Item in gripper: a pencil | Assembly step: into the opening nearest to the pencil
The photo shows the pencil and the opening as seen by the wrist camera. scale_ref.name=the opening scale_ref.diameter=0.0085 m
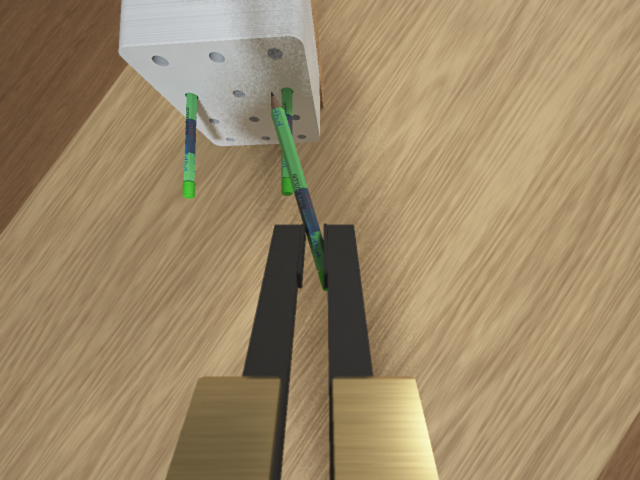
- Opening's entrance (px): (275,54)
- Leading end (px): (271,92)
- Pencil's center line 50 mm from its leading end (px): (297,178)
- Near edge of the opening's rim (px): (275,48)
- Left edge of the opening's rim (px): (267,53)
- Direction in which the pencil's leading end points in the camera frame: [-0.29, -0.95, 0.09]
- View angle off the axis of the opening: 51 deg
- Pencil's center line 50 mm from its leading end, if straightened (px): (271,182)
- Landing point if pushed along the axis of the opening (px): (271,50)
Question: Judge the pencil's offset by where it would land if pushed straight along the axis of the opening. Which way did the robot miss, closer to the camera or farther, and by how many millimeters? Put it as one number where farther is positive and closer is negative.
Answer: -2 mm
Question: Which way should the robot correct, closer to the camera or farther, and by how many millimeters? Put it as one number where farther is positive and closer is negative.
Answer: +2 mm
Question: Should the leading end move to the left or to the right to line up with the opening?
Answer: Right
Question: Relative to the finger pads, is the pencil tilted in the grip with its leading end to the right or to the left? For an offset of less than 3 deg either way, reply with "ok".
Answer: Left
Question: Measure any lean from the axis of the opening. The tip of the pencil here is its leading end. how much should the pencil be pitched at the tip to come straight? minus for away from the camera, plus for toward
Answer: +3°
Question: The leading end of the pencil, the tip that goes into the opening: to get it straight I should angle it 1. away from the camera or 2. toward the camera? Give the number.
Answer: 2
